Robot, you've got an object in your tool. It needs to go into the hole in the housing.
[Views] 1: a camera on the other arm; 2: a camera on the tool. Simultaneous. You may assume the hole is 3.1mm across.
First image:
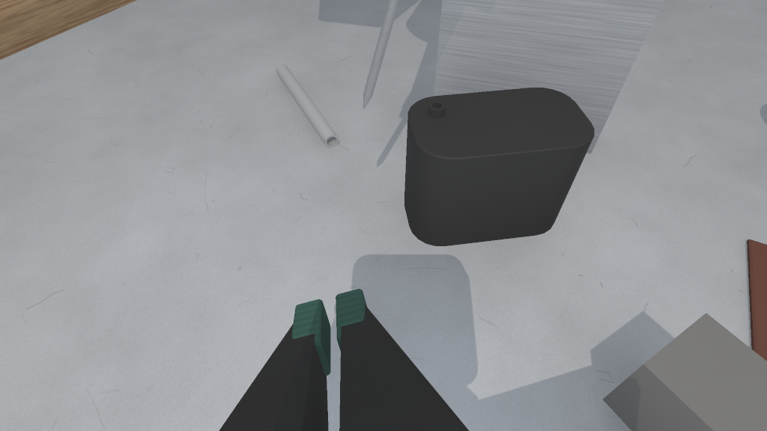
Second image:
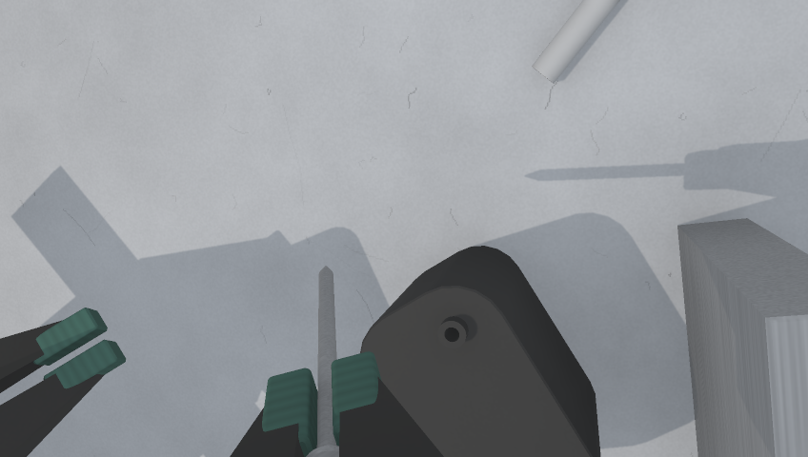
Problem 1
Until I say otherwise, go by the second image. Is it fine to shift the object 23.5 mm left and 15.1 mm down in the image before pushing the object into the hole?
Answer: No. That move goes the wrong way. Tilt the object's rear end 20° left and 9° up in the image, pivoting on its leading end. Move the object 23.5 mm right and 15.1 mm down in the image. Then push it straight in.
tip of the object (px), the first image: [364, 108]
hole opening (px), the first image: [436, 105]
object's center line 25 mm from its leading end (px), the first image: [388, 20]
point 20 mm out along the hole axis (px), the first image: [442, 48]
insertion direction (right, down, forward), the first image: [0.01, 0.66, 0.75]
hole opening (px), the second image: [451, 334]
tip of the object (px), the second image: [325, 266]
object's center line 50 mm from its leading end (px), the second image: [328, 416]
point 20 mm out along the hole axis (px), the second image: [432, 370]
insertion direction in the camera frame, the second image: [0.23, -0.17, 0.96]
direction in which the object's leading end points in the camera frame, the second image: [-0.12, -0.33, 0.94]
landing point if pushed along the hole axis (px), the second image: [341, 256]
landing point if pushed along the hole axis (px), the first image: [365, 133]
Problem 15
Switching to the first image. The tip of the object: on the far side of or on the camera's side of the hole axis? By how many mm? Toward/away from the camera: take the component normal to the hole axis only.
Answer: camera's side, 16.0 mm
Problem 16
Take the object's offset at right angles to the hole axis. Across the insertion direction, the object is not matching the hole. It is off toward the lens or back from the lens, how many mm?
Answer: Toward the lens, 16.0 mm.
